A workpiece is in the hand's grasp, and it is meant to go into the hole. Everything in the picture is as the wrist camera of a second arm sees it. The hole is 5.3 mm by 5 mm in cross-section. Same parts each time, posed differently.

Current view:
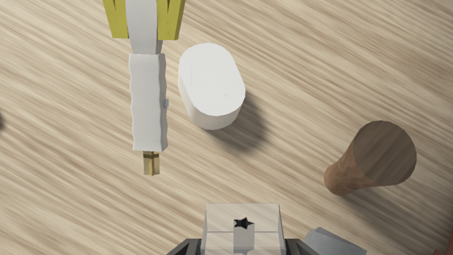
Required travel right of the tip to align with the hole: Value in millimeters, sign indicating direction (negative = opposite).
22.6
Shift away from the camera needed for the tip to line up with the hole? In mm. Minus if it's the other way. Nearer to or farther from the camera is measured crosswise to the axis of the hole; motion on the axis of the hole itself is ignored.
-26.4
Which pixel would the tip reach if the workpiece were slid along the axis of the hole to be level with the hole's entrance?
(152, 175)
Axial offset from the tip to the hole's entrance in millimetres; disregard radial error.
0.5 mm

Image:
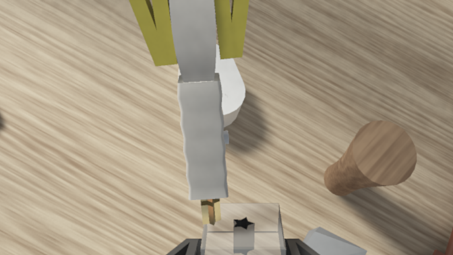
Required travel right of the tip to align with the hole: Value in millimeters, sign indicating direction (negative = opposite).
7.4
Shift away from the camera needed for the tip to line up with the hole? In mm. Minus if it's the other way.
2.8
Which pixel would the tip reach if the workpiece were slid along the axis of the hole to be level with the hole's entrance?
(211, 230)
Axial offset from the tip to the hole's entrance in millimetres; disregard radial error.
2.9 mm

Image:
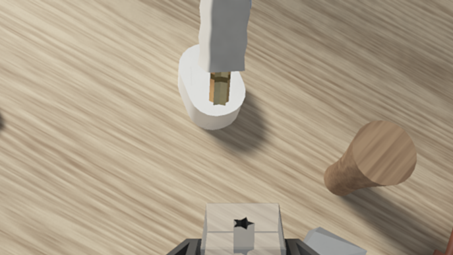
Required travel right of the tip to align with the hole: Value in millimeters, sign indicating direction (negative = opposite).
5.2
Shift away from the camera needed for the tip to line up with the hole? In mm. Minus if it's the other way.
-4.9
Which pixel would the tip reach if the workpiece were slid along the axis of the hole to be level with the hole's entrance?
(221, 211)
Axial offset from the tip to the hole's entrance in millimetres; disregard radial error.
28.2 mm

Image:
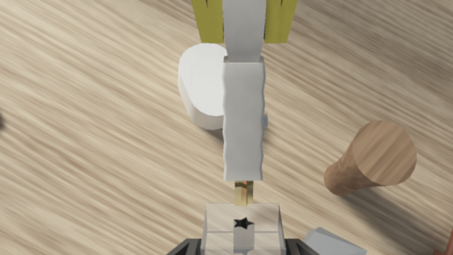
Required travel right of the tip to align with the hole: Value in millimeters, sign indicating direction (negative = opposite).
0.0
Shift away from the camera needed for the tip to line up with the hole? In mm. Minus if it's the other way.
0.0
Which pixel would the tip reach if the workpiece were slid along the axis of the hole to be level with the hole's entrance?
(242, 223)
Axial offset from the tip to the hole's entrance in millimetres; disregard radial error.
5.6 mm

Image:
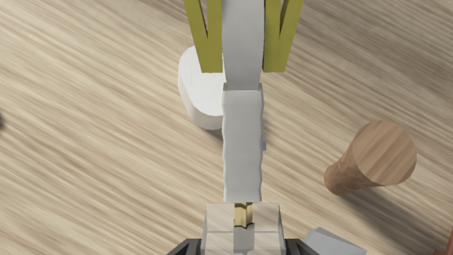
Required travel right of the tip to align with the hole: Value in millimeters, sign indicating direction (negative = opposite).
0.1
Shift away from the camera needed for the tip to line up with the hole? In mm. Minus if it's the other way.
-0.1
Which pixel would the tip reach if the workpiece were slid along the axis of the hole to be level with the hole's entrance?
(242, 222)
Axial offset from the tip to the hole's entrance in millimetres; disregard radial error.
0.2 mm
